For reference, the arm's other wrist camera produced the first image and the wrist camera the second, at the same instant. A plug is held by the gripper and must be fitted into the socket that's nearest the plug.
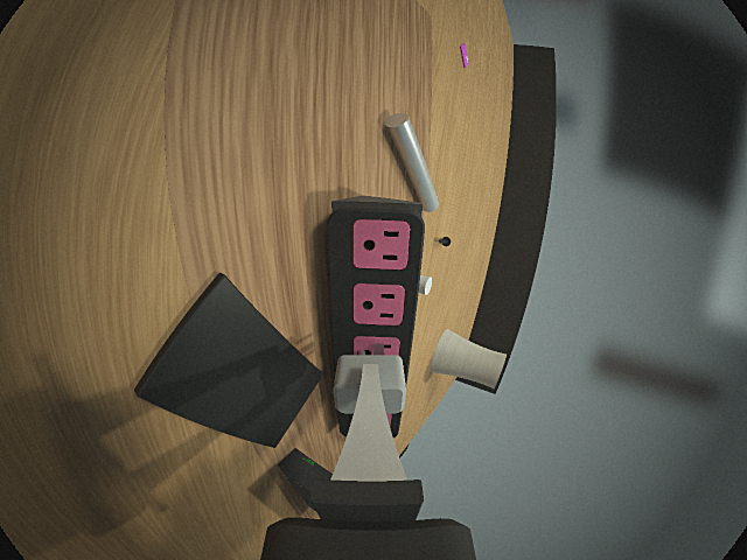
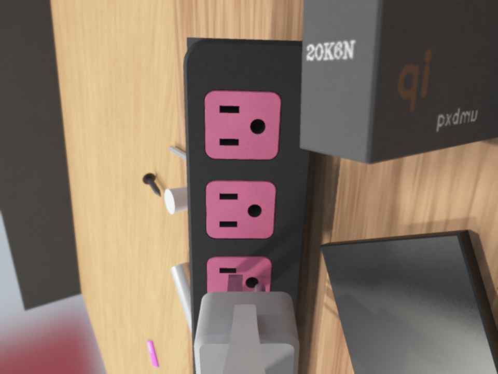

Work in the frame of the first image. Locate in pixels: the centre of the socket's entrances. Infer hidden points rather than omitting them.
(376, 353)
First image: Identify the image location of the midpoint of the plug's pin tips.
(370, 352)
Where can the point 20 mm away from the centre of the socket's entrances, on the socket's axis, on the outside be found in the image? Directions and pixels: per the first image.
(375, 375)
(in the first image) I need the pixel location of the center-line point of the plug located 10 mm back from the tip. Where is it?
(370, 362)
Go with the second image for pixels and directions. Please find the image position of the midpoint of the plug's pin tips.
(247, 287)
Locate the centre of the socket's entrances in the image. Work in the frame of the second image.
(239, 282)
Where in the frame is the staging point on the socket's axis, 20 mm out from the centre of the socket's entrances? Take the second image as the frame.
(239, 312)
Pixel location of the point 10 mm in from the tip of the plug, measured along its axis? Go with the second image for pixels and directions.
(247, 301)
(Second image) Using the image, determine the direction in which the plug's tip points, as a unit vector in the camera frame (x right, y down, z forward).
[0.00, -0.39, 0.92]
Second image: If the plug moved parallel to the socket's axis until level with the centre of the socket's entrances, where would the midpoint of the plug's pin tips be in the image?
(247, 286)
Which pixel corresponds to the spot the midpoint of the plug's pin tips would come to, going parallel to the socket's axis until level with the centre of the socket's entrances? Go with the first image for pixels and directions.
(370, 351)
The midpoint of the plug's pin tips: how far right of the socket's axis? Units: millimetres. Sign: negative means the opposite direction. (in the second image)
3.6
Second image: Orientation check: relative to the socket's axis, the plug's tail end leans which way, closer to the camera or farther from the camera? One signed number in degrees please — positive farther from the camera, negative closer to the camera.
2
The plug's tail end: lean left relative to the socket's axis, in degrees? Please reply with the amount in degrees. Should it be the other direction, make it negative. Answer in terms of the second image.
2
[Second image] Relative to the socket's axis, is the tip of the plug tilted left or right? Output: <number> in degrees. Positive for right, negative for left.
2
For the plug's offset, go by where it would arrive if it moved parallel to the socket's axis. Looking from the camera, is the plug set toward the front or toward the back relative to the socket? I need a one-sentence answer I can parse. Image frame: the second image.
It is set toward the back.
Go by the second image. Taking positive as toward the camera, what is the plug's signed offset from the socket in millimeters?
-2.1 mm
